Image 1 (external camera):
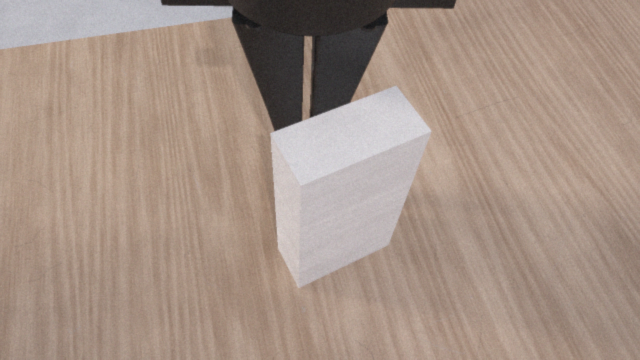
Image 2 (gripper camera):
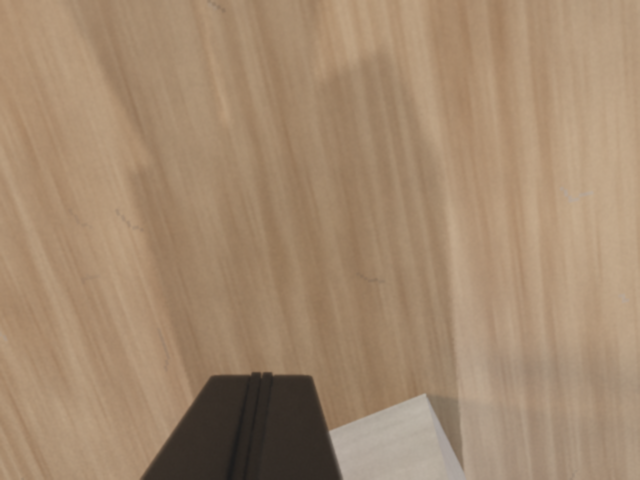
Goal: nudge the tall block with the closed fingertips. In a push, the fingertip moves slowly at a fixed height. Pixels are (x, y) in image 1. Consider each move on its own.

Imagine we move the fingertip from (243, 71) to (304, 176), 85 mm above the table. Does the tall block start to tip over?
Yes.

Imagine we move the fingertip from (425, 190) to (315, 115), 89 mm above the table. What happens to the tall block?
It starts to tip over.

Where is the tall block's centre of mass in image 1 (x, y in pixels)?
(341, 200)
